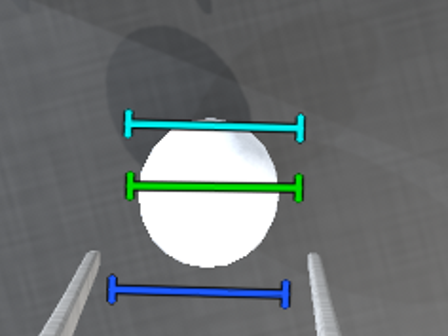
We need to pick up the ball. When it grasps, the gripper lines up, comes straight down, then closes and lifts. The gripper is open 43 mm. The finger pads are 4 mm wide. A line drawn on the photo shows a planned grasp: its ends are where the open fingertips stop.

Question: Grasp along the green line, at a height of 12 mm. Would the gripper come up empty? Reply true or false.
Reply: false
